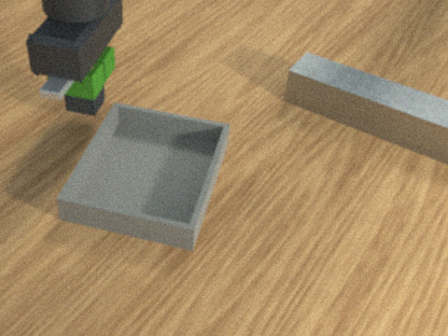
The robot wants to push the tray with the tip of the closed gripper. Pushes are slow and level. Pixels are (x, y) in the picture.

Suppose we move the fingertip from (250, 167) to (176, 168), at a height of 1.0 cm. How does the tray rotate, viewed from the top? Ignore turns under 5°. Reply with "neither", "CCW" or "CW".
neither
